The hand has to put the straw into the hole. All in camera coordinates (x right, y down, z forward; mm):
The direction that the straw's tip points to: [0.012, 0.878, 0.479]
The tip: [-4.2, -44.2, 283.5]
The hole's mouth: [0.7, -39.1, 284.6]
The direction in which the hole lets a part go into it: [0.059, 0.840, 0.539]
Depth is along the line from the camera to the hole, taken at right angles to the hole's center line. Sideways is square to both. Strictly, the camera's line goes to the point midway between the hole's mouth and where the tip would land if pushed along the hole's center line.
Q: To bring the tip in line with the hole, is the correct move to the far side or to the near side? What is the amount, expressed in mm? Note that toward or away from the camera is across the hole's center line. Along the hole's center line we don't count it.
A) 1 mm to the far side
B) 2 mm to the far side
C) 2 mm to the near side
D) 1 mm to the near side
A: C
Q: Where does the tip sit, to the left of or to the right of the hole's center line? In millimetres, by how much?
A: 5 mm left
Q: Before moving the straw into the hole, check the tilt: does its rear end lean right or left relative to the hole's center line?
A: right
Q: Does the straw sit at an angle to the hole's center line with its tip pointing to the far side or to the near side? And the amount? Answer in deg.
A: 4° to the near side
